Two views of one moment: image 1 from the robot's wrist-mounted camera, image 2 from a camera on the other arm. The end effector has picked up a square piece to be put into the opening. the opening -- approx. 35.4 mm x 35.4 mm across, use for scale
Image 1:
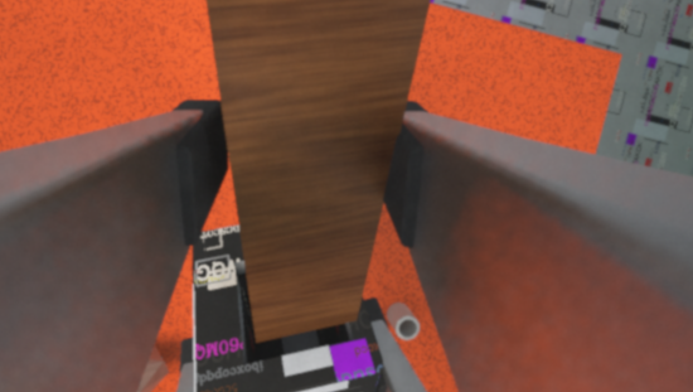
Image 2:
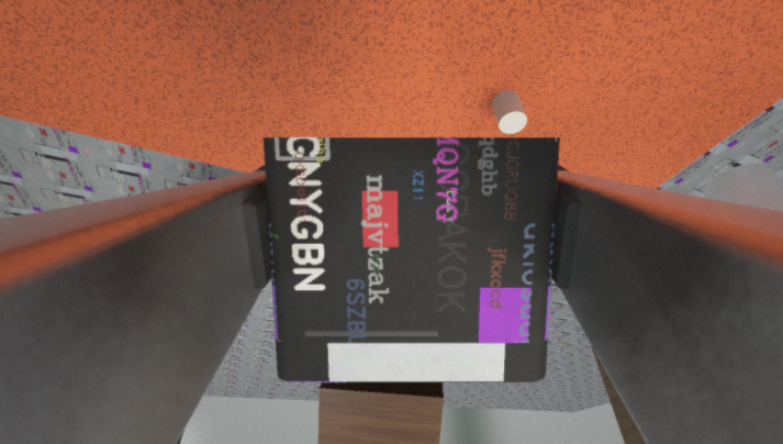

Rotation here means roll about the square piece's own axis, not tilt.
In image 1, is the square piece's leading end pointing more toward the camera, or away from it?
away

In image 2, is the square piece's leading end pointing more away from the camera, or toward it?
toward

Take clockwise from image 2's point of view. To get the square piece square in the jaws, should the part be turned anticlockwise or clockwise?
anticlockwise
